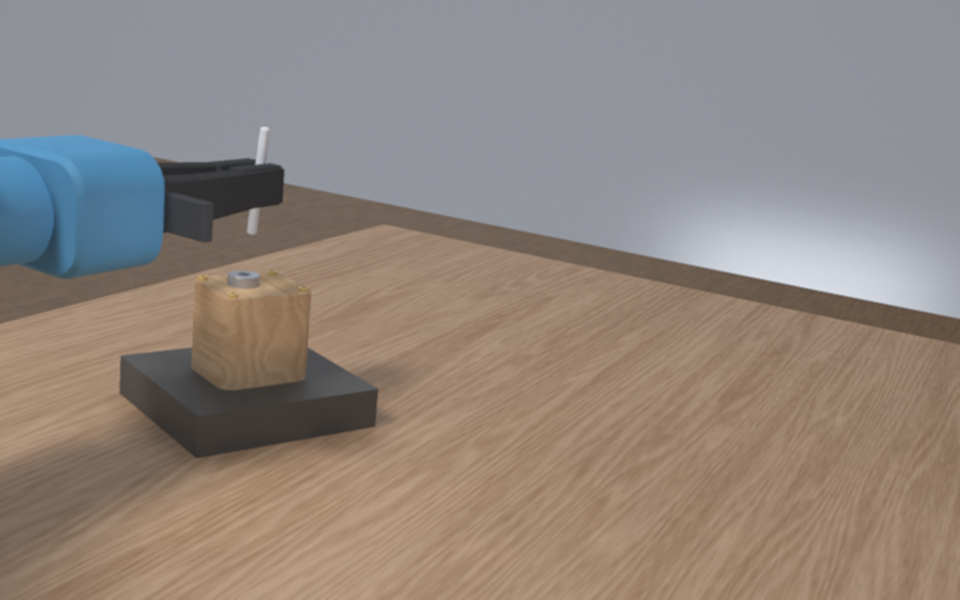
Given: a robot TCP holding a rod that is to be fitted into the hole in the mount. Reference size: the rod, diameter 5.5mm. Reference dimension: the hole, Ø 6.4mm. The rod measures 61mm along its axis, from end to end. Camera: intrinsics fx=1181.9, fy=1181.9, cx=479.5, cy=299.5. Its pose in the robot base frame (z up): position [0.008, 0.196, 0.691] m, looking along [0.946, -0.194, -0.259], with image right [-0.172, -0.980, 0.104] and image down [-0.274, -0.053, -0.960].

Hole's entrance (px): (244, 274)
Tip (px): (251, 234)
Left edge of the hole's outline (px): (238, 273)
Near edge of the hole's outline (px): (244, 275)
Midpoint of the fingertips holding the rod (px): (263, 181)
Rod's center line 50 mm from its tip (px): (263, 146)
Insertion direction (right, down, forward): [-0.10, 0.96, 0.26]
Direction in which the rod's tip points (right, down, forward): [-0.19, 0.93, 0.31]
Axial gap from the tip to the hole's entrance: 23.0 mm
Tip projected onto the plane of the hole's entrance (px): (249, 273)
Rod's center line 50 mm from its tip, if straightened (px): (256, 145)

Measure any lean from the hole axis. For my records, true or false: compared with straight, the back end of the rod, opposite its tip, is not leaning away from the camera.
True

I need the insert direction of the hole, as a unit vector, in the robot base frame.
[0.00, 0.00, -1.00]

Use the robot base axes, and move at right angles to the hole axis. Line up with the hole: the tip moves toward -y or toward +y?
+y

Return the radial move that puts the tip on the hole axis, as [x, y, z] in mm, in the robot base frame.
[-1.3, 2.8, 0.0]

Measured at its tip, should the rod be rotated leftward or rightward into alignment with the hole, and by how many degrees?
Rightward, 4.2°
